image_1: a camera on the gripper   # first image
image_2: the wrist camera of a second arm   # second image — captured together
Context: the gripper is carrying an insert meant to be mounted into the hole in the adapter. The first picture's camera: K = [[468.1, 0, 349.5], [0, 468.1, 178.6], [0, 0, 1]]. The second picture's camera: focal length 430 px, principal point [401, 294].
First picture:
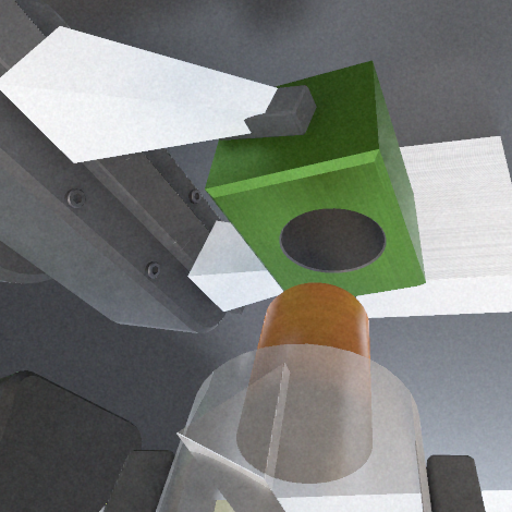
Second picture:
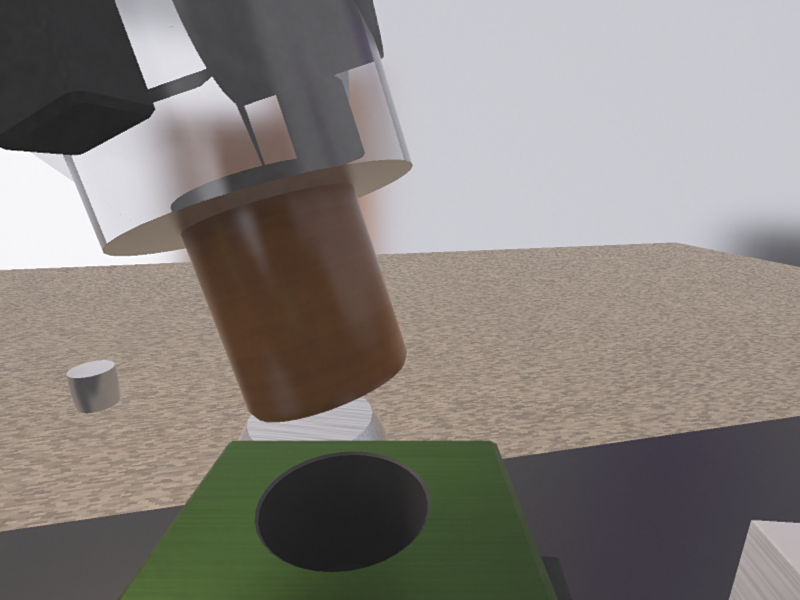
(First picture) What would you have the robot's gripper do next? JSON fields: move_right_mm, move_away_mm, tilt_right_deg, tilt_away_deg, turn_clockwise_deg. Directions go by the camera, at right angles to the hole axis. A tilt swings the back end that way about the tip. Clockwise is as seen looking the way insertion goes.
{"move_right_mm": 2.7, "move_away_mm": -0.2, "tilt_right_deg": 2, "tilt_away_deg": 18, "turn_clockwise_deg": 0}
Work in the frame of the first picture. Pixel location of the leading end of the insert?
[317, 321]
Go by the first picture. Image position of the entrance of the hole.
[332, 243]
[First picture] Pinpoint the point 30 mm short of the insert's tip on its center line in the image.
[301, 478]
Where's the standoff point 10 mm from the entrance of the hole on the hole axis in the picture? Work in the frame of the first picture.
[332, 282]
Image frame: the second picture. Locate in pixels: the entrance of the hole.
[344, 500]
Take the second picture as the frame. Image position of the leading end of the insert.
[331, 382]
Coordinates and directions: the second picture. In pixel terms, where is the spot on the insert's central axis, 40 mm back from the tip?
[217, 56]
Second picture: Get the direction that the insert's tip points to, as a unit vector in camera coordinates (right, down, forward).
[0.30, 0.94, 0.13]
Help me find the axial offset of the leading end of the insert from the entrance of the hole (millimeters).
18.8 mm
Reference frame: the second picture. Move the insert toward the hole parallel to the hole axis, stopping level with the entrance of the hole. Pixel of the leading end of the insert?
[336, 513]
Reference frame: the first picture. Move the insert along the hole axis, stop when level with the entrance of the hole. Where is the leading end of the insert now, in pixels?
[320, 243]
